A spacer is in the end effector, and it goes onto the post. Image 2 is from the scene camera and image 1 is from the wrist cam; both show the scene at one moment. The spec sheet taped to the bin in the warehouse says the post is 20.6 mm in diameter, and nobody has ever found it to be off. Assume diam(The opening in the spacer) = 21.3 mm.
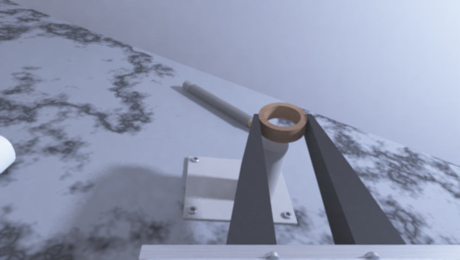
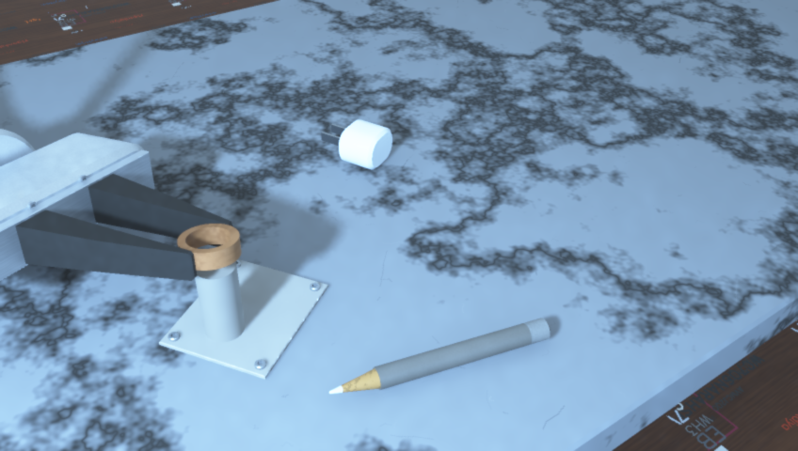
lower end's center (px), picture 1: [281, 128]
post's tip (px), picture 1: [272, 141]
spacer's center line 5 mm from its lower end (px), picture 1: [281, 121]
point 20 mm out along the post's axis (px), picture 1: [280, 114]
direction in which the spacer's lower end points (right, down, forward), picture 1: [0.00, 0.79, 0.62]
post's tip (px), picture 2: [214, 265]
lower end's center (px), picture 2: [211, 255]
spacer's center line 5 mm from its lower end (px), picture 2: [209, 246]
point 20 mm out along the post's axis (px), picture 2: [209, 233]
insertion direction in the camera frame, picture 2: [-0.03, 0.79, 0.62]
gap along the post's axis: 9.6 mm
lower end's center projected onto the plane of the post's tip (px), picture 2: [213, 270]
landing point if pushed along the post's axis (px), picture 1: [277, 141]
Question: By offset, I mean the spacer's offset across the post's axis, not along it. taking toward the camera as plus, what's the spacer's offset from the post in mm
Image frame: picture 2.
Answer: +3.6 mm
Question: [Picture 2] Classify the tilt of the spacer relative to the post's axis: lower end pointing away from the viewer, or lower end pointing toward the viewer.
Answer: toward
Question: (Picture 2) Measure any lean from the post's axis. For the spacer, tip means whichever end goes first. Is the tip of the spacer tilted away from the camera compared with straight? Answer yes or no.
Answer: no
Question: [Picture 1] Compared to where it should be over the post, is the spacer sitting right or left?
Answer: right
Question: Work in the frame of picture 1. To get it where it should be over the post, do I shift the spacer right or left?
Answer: left
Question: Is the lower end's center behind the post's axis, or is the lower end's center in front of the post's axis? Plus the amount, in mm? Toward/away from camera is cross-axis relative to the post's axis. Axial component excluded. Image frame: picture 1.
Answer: 2.4 mm behind
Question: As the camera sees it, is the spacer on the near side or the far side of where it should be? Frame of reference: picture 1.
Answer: the far side
